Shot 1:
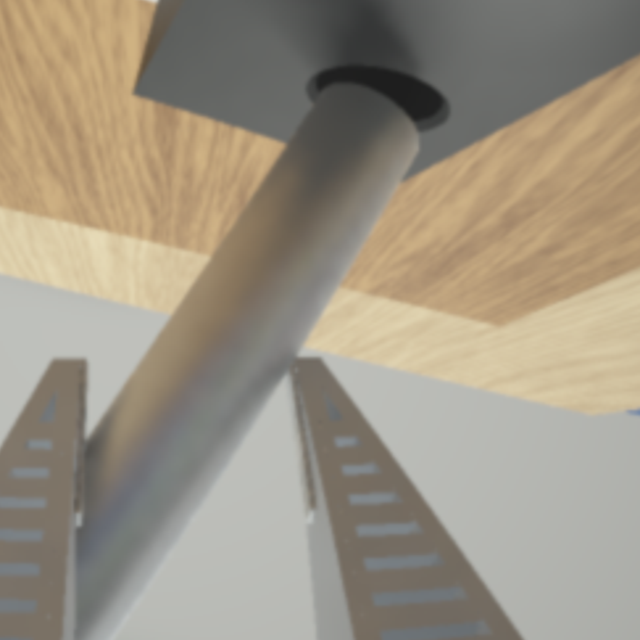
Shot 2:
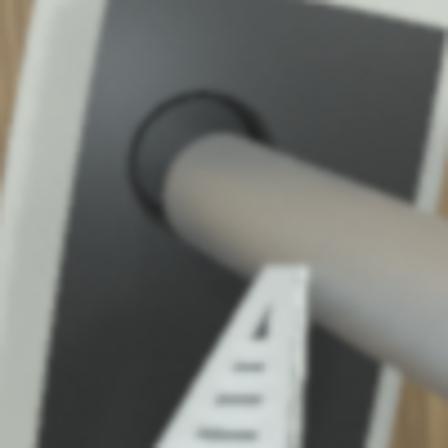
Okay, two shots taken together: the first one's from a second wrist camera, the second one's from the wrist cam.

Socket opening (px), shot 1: (377, 101)
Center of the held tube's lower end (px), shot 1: (368, 124)
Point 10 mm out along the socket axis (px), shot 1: (369, 150)
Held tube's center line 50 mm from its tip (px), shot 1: (223, 352)
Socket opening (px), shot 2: (203, 166)
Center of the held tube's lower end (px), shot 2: (217, 191)
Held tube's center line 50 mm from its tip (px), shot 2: (380, 273)
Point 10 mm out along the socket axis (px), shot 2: (208, 171)
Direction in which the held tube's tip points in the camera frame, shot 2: [-0.55, -0.21, 0.80]
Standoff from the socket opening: 6.8 mm
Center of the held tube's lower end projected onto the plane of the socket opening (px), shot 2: (213, 186)
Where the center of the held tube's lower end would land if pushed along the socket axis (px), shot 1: (373, 90)
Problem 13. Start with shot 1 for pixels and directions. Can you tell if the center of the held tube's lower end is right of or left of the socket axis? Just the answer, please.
Left
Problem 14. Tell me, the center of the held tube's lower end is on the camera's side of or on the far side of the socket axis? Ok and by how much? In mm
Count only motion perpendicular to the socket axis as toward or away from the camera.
Camera's side, 4.1 mm
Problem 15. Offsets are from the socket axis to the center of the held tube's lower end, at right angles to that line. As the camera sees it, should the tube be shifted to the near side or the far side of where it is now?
the far side
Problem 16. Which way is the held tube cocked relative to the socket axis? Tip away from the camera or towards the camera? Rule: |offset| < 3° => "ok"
Away
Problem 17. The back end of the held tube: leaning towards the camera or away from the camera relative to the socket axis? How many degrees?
Towards, 11°
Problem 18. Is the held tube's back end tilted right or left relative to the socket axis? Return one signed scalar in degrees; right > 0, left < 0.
-18
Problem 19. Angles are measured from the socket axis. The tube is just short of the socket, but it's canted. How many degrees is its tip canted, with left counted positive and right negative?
-18°
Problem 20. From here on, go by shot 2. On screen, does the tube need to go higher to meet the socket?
Yes
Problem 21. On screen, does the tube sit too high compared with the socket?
No
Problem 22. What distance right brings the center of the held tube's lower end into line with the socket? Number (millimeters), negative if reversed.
-1.9
